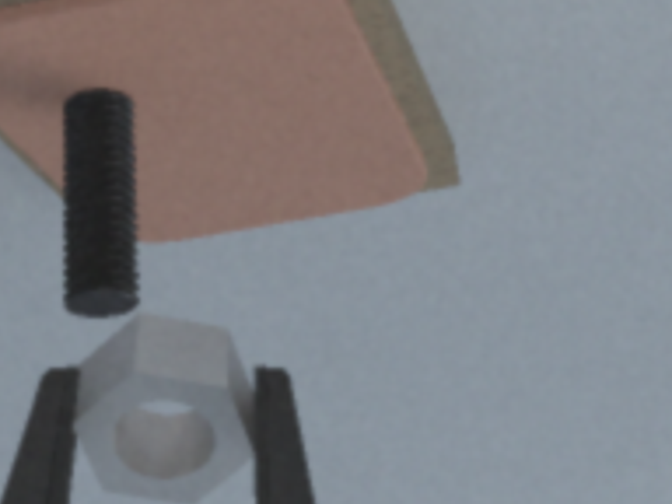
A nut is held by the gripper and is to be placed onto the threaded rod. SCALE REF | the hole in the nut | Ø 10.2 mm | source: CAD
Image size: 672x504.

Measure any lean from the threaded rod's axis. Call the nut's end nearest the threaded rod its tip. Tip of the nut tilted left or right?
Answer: Right

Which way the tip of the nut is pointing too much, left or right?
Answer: It points too much to the right.

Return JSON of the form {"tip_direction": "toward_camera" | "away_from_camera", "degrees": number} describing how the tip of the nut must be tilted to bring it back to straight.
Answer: {"tip_direction": "toward_camera", "degrees": 30}

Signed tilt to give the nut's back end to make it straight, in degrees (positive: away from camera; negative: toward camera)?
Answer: +30°

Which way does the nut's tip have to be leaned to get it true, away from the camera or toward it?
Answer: Toward

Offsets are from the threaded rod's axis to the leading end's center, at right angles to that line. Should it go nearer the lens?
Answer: No

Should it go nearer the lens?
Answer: No

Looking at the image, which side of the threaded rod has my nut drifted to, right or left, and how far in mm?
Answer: Right, 7.3 mm

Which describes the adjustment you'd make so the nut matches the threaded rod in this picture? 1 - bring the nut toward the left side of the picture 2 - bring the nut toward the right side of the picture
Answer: 1

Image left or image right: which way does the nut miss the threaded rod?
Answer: Image right
